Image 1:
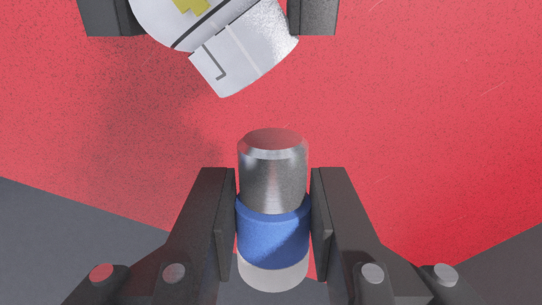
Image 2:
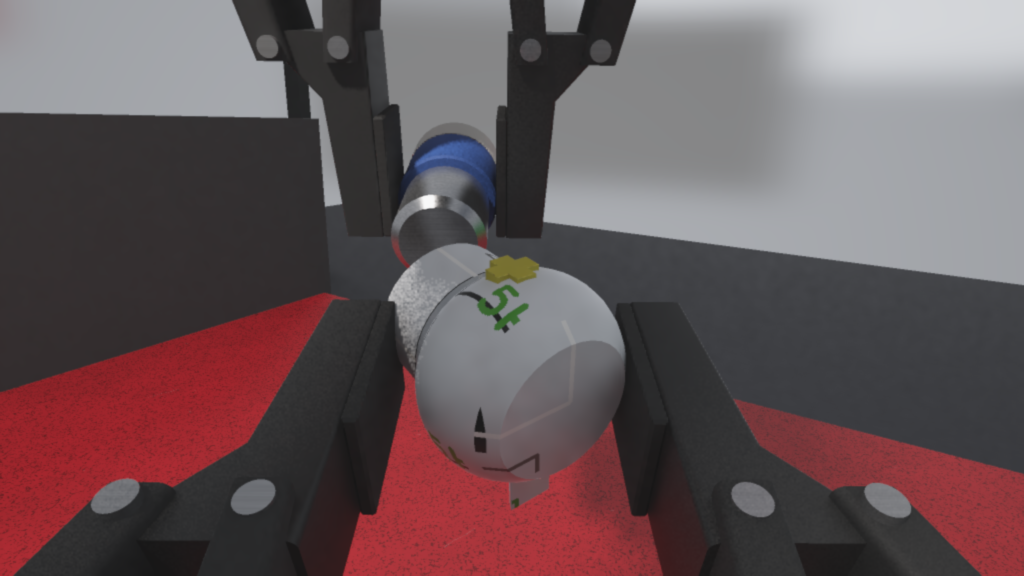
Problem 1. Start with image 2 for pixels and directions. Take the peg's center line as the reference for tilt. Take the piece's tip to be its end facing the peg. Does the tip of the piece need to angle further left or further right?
Further right

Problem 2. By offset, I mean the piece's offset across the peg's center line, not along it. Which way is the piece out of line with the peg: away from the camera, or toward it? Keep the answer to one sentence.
It is out of line away from the camera.

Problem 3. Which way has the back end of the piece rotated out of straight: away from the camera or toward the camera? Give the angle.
Toward the camera, 12°

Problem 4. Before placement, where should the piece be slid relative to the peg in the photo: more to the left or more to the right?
It should be slid more to the left.
